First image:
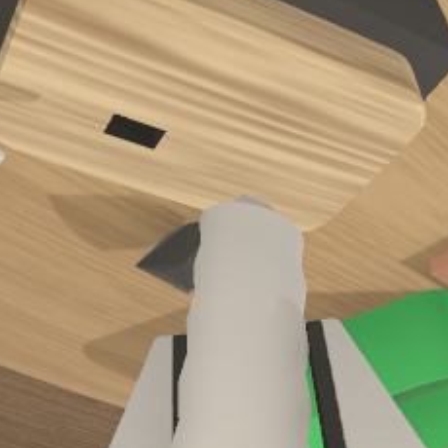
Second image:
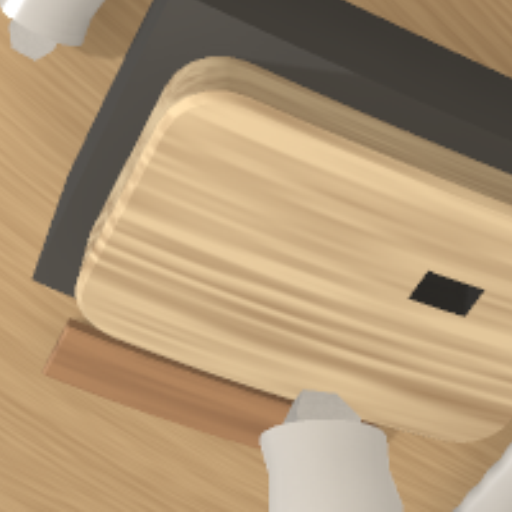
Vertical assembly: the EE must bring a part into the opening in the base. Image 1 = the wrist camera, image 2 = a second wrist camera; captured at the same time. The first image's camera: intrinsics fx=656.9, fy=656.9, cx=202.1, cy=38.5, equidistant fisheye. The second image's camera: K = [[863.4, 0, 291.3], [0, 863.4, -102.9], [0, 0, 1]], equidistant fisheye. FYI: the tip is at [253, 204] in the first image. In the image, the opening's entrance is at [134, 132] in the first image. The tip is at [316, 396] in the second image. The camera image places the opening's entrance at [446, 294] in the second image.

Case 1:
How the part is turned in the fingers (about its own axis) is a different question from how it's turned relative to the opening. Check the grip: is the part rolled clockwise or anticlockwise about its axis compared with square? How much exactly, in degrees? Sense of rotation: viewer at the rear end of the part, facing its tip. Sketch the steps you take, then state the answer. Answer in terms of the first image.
Across its tip, its midline runs from [239, 199] to [266, 209]
Square in the fingers, that would run from [238, 205] to [268, 203]
So it's rolled about 30° clockwise
Answer: 30° clockwise
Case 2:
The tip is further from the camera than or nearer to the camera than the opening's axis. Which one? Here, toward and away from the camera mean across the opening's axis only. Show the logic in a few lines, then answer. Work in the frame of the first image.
The first image: tip at [253, 204], opening at [134, 132]
The second image: tip at [316, 396], opening at [446, 294]
Let g be the gap along the axis, d the offset away from the first image's camera, and s the offset to the right in the first image
s ≈ 20.5 mm
In the first image it looks 9.9 mm out along the axis: 0.73 g + 0.68 d - 0.08 s = 9.9
In the second image it looks 8.0 mm out along the axis: 0.66 g - 0.7 d - 0.27 s = 8.0
Solving: g = 18.0 mm, d = -2.4 mm
Answer: Nearer
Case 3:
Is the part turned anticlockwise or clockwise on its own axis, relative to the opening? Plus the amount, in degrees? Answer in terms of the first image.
3° anticlockwise
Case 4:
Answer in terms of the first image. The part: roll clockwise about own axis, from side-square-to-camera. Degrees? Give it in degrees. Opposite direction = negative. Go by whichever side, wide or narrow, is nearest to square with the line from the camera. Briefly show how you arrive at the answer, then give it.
Across its tip, its midline runs from [239, 199] to [266, 209]
Square to the camera, that would run from [238, 204] to [268, 204]
So it's rolled about 25° clockwise
Answer: 25
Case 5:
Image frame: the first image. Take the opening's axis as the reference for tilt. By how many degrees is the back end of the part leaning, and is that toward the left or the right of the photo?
5°, toward the left.
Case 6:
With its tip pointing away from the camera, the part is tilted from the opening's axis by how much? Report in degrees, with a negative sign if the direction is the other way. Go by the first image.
13
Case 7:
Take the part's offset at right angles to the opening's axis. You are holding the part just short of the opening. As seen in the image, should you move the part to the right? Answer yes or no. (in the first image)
No
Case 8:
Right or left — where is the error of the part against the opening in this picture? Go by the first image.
Right
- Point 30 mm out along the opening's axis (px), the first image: [121, 273]
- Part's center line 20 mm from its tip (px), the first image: [250, 295]
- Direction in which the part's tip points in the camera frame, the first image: [0.08, -0.43, 0.90]
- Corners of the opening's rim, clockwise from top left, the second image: [427, 270], [485, 290], [464, 317], [407, 298]
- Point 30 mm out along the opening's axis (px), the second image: [495, 441]
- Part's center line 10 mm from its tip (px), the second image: [328, 461]
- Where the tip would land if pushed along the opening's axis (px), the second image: [307, 311]
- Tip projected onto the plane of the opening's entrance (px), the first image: [247, 124]
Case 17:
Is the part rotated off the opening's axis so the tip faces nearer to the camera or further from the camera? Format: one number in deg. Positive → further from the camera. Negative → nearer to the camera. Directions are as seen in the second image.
-14
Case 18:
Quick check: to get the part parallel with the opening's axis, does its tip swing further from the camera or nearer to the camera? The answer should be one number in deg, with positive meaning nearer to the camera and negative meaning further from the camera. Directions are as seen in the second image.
-14
